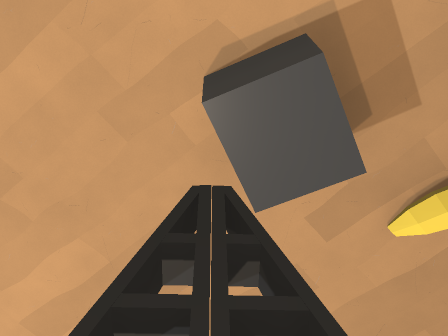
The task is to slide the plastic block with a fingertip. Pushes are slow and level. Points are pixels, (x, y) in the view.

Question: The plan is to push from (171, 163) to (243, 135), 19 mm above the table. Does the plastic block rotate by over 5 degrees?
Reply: No.

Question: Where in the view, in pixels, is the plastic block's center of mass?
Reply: (280, 122)

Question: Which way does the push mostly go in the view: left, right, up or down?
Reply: right
